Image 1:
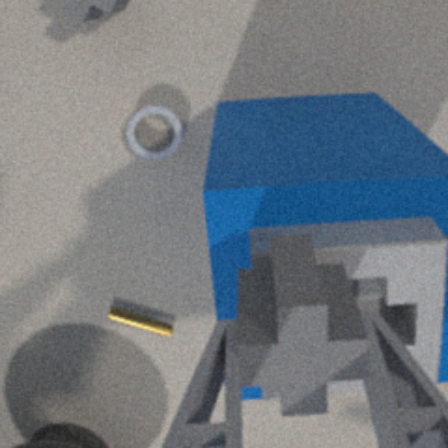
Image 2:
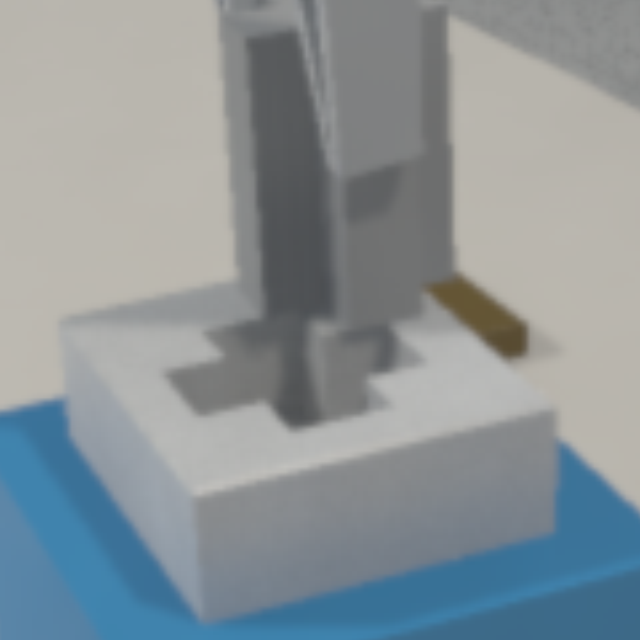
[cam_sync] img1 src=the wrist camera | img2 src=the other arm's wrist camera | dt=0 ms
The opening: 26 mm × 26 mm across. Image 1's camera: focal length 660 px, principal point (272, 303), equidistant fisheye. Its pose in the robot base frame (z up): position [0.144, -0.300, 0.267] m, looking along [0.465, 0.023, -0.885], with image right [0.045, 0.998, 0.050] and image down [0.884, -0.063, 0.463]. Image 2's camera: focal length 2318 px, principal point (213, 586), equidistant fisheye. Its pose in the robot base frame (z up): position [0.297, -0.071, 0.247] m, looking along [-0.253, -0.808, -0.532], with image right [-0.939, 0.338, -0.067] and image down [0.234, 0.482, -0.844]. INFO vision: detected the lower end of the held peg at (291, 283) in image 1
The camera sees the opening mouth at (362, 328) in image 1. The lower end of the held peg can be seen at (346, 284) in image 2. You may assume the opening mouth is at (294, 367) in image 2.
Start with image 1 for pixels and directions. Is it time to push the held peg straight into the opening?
Not yet. Shift the held peg 13.1 mm right and 16.1 mm to the far side. Then push it straight in.

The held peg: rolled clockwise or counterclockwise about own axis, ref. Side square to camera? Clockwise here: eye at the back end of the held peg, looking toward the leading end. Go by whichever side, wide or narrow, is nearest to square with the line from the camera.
Clockwise
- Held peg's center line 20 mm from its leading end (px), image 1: (298, 328)
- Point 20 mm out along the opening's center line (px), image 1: (378, 376)
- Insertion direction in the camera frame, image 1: [-0.05, -0.46, 0.88]
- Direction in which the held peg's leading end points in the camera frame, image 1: [-0.04, -0.46, 0.89]
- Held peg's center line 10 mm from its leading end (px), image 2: (342, 202)
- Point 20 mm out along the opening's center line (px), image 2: (284, 193)
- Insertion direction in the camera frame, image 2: [0.07, 0.84, 0.53]
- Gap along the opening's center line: 0.2 mm
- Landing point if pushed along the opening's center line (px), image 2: (346, 286)
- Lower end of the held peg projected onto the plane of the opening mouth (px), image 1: (291, 283)

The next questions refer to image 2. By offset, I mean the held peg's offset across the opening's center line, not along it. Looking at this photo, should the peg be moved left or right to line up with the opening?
It should be moved left.

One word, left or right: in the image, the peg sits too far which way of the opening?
right
